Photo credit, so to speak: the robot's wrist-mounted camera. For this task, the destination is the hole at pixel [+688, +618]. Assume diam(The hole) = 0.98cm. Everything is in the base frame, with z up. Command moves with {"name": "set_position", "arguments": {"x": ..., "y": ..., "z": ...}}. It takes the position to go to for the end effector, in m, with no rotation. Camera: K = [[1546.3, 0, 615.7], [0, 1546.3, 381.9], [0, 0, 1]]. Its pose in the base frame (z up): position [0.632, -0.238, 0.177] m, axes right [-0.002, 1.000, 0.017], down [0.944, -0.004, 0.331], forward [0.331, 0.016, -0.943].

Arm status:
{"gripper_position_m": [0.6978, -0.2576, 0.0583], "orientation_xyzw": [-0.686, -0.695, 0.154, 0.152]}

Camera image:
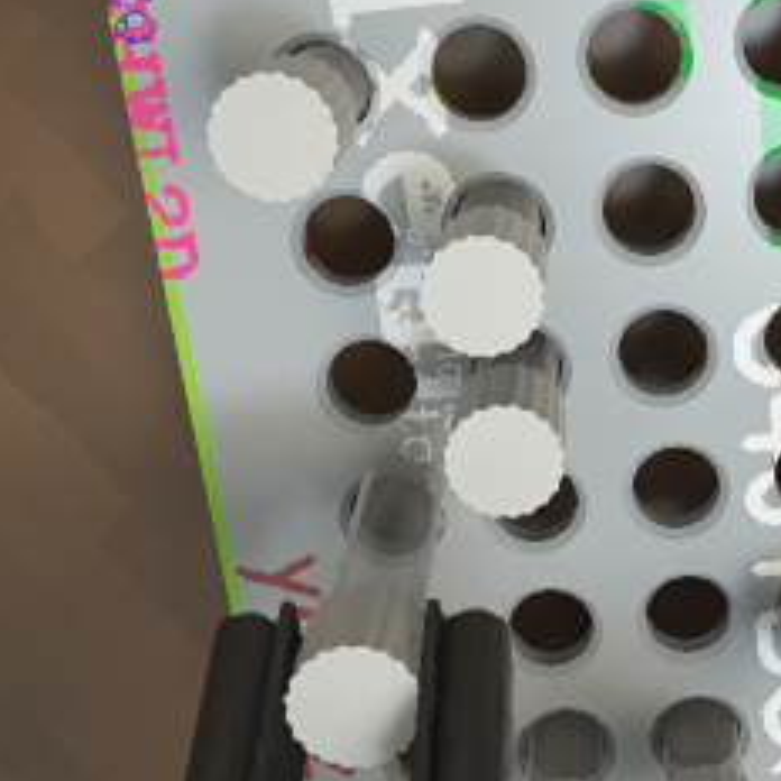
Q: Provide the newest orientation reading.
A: [-0.686, -0.695, 0.154, 0.152]
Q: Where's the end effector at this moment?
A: [0.6978, -0.2576, 0.0583]
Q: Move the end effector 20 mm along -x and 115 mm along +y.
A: {"name": "set_position", "arguments": {"x": 0.6778, "y": -0.1426, "z": 0.0583}}
